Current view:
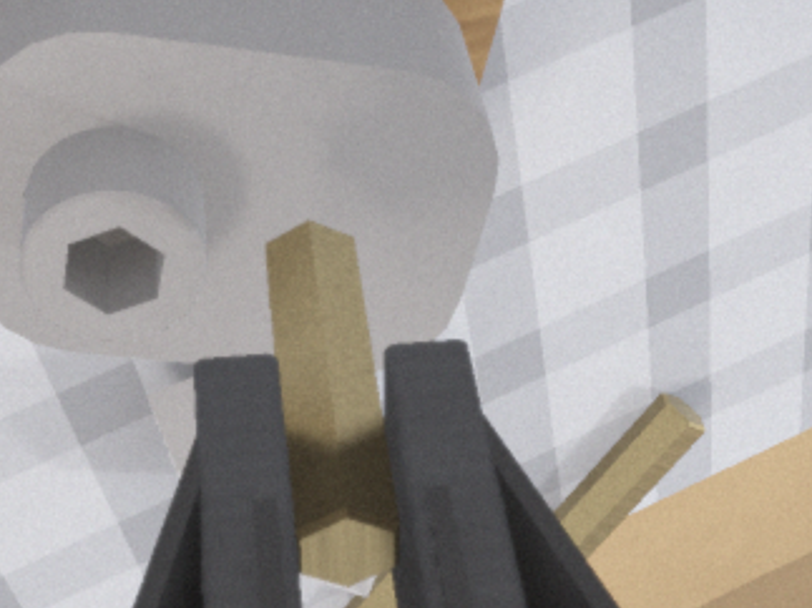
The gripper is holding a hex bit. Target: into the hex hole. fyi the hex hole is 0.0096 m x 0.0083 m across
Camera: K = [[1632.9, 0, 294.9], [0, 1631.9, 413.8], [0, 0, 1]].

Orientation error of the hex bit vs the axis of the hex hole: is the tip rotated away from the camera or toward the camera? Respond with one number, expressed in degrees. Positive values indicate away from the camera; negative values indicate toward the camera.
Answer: -3

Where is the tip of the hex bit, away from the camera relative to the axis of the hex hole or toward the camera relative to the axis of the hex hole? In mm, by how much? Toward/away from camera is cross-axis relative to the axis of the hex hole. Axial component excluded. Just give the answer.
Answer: toward, 2.8 mm

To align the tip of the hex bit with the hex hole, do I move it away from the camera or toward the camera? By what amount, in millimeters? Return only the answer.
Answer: away, 2.8 mm

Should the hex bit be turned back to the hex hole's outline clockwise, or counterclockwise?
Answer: clockwise
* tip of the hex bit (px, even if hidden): x=309, y=256
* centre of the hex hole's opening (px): x=113, y=271
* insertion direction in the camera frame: [-0.08, -0.66, 0.75]
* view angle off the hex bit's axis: 39°
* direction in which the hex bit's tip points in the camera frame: [-0.07, -0.70, 0.71]

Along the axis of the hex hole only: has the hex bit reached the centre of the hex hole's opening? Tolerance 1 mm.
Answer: no
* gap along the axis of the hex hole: 3.3 mm
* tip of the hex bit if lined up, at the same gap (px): x=113, y=294
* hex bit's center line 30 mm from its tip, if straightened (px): x=344, y=504
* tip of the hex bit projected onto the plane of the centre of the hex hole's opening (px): x=306, y=233
